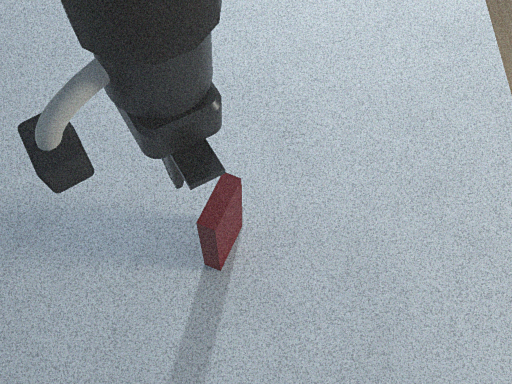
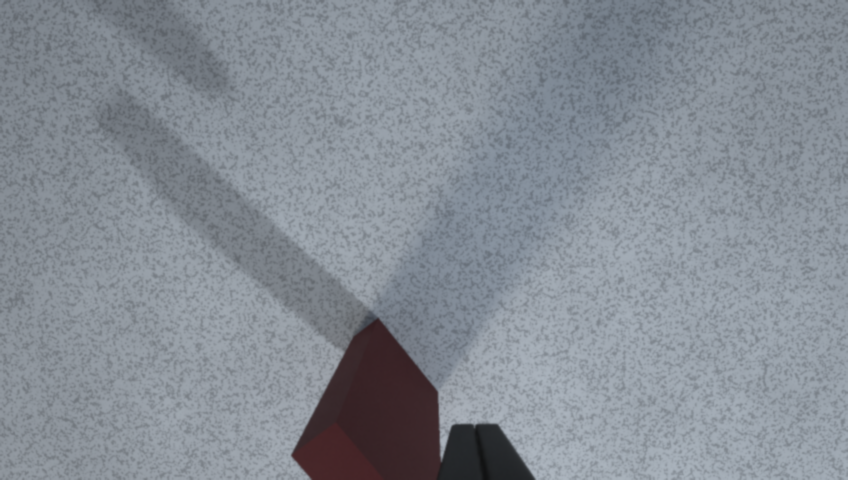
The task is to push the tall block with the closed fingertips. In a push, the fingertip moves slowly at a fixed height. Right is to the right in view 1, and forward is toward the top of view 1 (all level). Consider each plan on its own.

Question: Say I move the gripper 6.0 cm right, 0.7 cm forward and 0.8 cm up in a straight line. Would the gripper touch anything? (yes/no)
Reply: no

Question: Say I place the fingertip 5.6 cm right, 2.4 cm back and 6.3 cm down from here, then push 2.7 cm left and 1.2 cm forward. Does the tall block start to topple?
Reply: Yes.

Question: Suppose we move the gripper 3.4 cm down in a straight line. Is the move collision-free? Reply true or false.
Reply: true

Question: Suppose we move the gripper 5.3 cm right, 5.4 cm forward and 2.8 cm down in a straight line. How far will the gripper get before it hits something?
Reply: All the way
